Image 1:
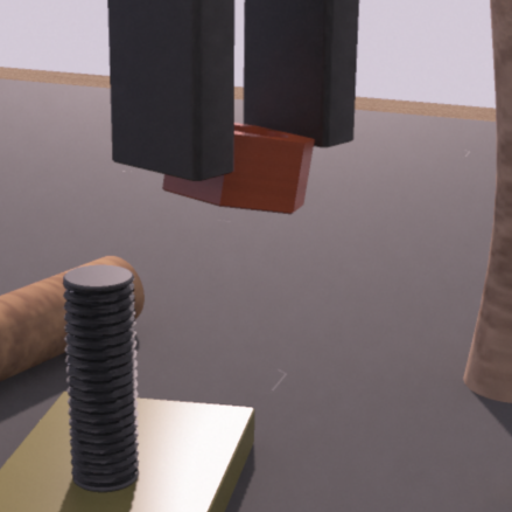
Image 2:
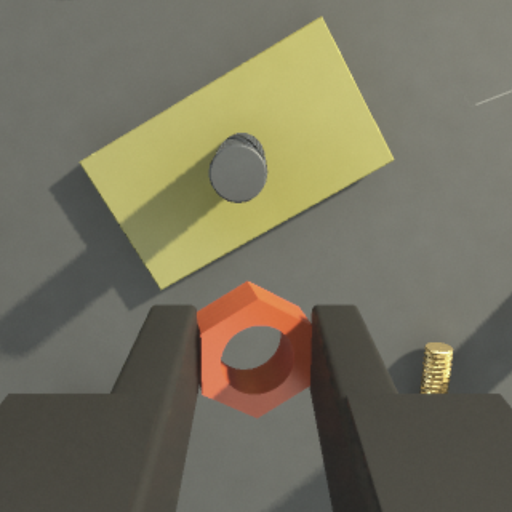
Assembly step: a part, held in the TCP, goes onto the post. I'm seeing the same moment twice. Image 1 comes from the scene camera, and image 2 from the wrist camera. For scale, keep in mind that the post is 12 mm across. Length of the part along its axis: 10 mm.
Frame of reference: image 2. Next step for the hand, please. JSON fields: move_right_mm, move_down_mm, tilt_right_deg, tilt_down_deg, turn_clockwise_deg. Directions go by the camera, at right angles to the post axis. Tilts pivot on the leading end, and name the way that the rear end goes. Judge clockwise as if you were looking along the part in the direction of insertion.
{"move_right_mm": -1.9, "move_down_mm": -27.9, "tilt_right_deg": -11, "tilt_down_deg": -1, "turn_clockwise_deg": 0}
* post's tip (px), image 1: (98, 275)
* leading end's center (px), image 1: (234, 198)
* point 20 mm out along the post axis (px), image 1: (94, 155)
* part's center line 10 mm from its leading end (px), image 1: (245, 130)
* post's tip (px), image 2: (238, 174)
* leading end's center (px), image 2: (246, 337)
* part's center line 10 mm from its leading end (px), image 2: (257, 360)
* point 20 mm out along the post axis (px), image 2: (235, 188)
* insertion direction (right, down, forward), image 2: [0.00, -0.28, 0.96]
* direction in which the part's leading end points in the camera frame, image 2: [-0.19, -0.29, 0.94]
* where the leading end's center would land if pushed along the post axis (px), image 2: (247, 306)
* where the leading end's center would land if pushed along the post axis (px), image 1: (233, 312)
